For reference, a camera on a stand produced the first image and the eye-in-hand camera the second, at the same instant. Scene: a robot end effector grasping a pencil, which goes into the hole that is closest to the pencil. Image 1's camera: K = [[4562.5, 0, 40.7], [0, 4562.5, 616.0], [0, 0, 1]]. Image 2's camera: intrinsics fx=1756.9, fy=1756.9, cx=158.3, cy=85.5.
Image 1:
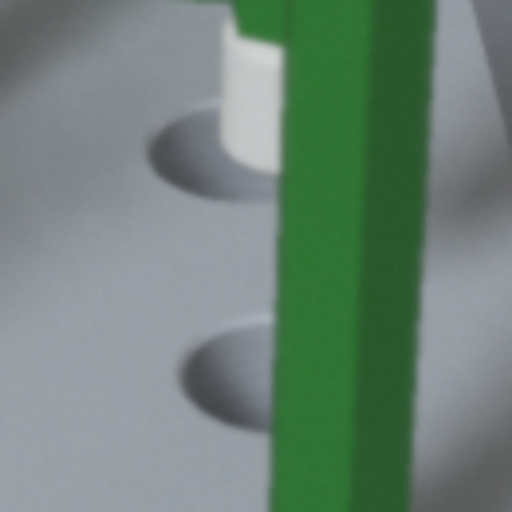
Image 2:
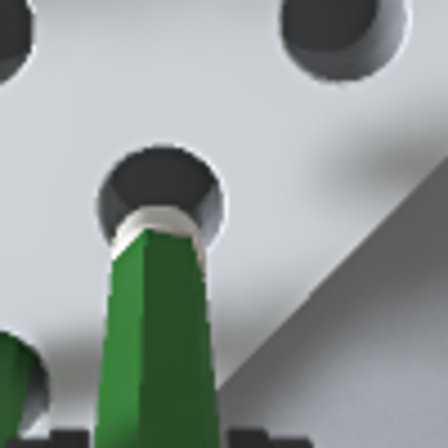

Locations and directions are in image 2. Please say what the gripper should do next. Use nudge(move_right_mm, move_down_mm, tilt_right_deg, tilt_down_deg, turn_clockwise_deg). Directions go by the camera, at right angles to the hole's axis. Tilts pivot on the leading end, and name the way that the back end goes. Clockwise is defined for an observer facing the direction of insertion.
nudge(0.4, -0.2, 0, 0, 0)
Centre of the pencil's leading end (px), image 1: (291, 151)
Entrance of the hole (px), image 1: (286, 373)
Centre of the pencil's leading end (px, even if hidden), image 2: (158, 247)
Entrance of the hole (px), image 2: (162, 207)
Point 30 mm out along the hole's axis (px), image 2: (163, 286)
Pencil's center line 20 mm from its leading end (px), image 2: (158, 308)
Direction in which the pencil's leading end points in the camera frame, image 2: [0.00, -0.16, 0.99]
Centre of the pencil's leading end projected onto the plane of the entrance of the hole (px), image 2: (158, 209)
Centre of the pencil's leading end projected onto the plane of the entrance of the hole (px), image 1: (284, 376)
